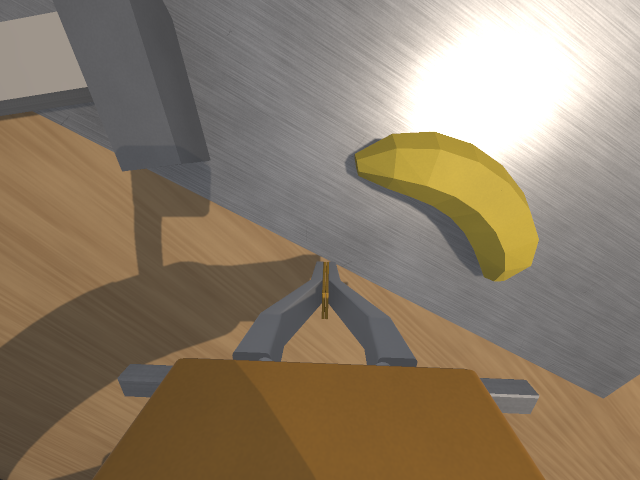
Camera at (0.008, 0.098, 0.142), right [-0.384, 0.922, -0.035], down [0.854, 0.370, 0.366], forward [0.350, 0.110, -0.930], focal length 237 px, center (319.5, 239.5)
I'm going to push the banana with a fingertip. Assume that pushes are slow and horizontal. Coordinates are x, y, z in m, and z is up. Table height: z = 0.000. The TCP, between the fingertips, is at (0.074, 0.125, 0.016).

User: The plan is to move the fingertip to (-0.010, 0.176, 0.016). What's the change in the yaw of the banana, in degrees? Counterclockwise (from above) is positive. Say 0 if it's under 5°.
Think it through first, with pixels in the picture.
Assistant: The push goes from (325, 272) to (484, 175).
In the picture, it goes mostly right.
The center of mass is at (465, 201).
The push's line passes above the center of mass.
Pushing right, above the center of mass, turns it clockwise.
Answer: -35

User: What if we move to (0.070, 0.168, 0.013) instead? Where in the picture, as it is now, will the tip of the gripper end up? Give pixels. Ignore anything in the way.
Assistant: (391, 290)

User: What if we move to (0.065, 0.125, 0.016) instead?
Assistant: (332, 260)

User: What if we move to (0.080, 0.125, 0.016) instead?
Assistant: (322, 280)
